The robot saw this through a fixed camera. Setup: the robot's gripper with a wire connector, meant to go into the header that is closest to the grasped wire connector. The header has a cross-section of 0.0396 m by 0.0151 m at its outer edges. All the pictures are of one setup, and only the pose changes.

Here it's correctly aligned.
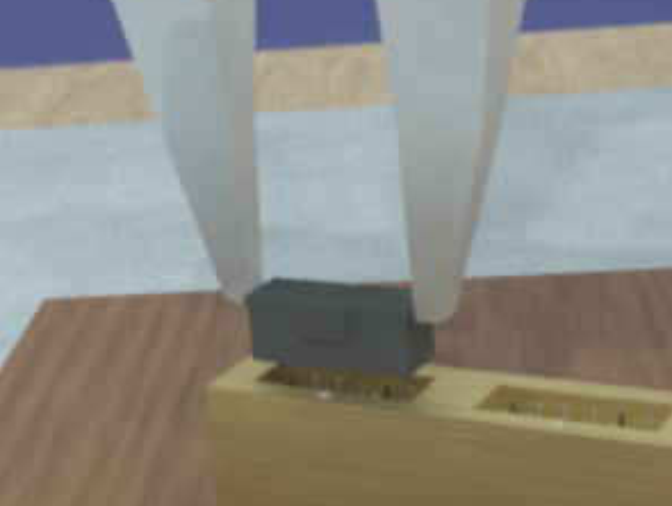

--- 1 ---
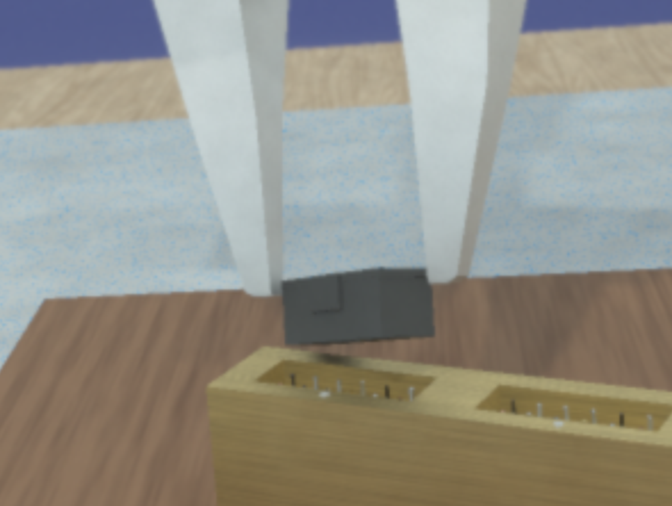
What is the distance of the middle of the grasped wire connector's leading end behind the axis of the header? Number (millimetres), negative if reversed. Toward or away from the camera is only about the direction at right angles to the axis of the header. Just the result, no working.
4.8

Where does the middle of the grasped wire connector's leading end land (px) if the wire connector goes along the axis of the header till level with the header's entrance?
(359, 370)

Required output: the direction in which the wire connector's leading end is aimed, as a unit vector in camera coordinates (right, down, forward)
[0.04, 0.99, -0.17]
